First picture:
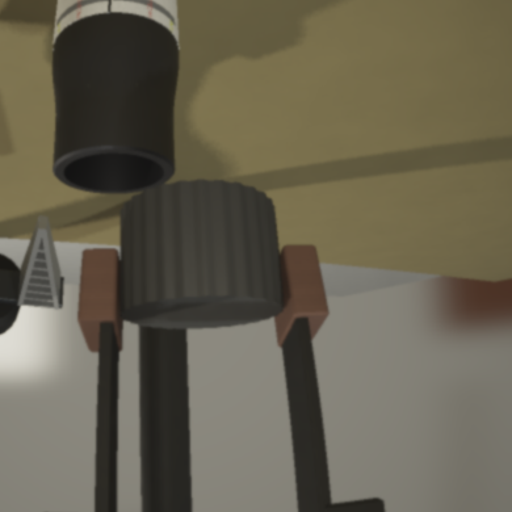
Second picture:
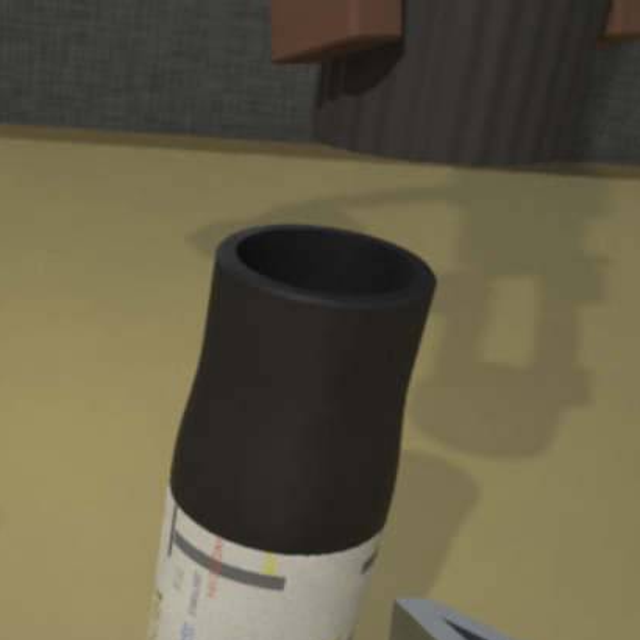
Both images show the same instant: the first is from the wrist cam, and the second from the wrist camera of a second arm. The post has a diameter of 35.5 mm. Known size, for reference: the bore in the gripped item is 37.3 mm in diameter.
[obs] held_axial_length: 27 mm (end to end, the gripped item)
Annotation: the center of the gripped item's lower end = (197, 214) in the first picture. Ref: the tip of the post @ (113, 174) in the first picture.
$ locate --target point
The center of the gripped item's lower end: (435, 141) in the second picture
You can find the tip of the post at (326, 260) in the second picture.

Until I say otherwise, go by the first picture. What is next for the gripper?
Swing the gripped item's tail end 6° away from the viewer, pivoting on its leading end. Move the gripped item 22.9 mm to the left and 7.4 mm away from the viewer. Then guide it straight on.
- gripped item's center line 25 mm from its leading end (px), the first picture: (201, 306)
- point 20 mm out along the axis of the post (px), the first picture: (113, 240)
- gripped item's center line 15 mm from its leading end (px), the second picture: (454, 38)
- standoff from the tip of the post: 15.1 mm
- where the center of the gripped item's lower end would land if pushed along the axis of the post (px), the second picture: (411, 233)
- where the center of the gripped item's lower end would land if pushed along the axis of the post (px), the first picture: (195, 162)
